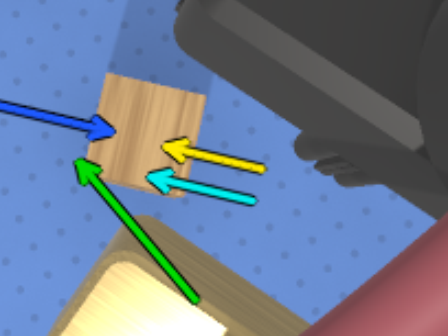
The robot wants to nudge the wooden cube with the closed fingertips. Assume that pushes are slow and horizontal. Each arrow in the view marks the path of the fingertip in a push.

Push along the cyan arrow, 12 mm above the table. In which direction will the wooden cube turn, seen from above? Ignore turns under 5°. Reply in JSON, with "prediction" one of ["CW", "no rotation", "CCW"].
{"prediction": "CW"}
